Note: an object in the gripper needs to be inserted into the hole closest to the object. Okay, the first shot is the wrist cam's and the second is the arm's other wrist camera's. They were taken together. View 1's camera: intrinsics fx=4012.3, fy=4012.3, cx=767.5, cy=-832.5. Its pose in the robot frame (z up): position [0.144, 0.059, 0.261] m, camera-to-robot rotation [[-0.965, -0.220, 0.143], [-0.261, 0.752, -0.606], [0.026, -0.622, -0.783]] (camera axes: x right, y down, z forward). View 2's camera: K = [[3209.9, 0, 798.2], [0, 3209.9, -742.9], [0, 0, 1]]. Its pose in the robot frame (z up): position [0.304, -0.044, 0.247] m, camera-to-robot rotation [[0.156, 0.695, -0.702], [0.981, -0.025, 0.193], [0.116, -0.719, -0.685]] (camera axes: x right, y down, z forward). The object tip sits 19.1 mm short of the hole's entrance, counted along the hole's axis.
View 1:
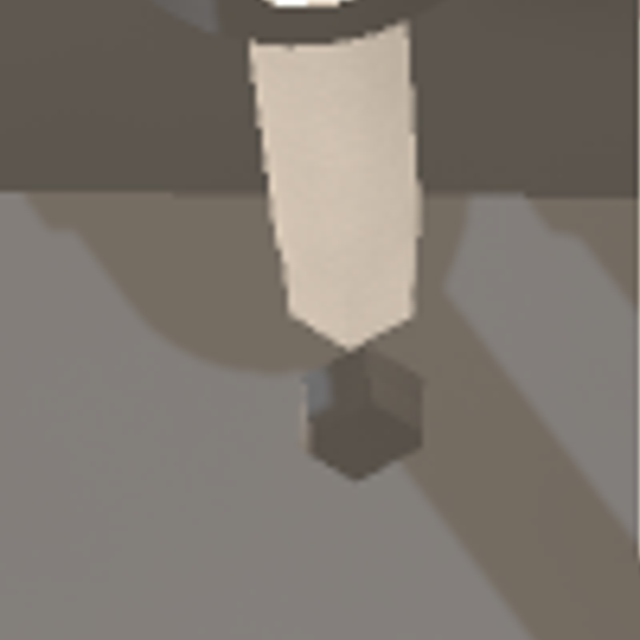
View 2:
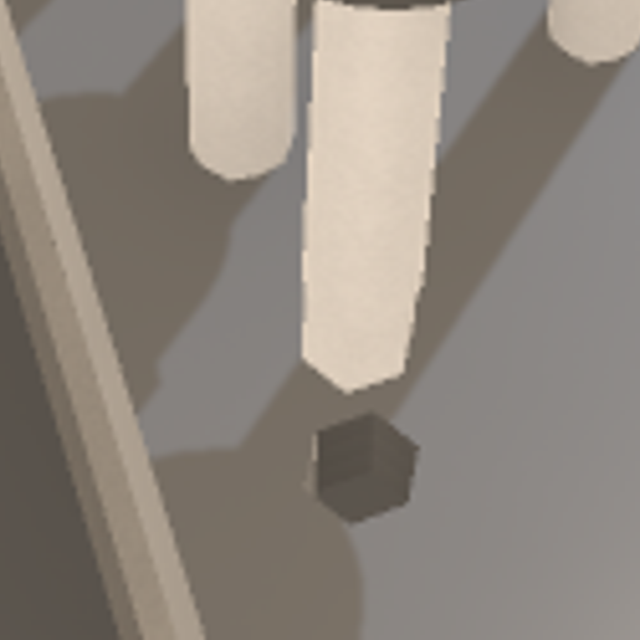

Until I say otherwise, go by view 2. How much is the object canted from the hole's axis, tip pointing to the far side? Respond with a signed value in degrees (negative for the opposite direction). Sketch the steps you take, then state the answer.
If it were straight, the object would be seen about 27° from end-on
It's seen about 29° from end-on
Its top leans 29 - 27 = 2° to the far side, so its tip points to the near side
So: -2
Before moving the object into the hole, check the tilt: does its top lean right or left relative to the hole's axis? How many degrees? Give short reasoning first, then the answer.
Tip at (357, 342)
30 mm back along its center line: (375, 114)
If it were straight, that would be at (367, 123)
The difference has a component of 6.8 px right
At about 15.08 px/mm, that's 6.8 / 15.08 = 0.5 mm
Its top leans asin(0.5 / 30) = 1° that way, so its tip points left
So: Right, 1 degree
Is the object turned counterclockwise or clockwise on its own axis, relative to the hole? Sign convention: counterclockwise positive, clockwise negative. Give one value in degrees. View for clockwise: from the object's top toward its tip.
-1
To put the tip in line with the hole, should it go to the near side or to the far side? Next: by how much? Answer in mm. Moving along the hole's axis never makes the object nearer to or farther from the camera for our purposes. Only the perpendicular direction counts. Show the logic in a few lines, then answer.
View 2: tip at (357, 342), hole at (362, 467)
View 1: tip at (354, 284), hole at (360, 412)
Let g be the gap along the axis, d the offset away from view 2's camera, and s the offset to the right in view 2
s ≈ -0.8 mm
In view 2 it looks 8.5 mm out along the axis: 0.43 g + 0.9 d = 8.5
In view 1 it looks 7.5 mm out along the axis: 0.37 g - 0.5 d - 0.78 s = 7.5
Solving: g = 19.0 mm, d = 0.3 mm
So: Near side, 0.3 mm
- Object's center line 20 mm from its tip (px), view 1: (340, 151)
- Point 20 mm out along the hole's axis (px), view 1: (343, 288)
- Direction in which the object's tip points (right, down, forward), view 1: [-0.04, 0.60, 0.80]
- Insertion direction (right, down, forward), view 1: [-0.03, 0.62, 0.78]
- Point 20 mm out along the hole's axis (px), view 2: (368, 341)
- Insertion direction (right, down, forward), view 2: [-0.12, 0.72, 0.69]
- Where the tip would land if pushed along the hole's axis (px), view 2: (352, 463)
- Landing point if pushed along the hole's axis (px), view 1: (370, 403)
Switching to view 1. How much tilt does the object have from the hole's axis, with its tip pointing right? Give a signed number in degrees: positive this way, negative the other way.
-1
